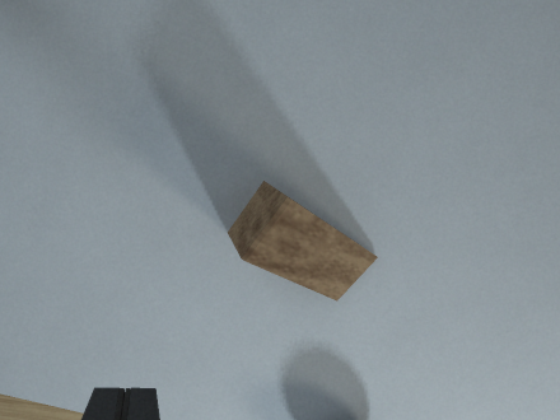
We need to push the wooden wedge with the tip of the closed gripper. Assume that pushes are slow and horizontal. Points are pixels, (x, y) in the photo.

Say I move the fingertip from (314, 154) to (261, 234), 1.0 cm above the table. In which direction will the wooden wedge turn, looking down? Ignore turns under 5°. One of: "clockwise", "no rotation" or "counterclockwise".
counterclockwise
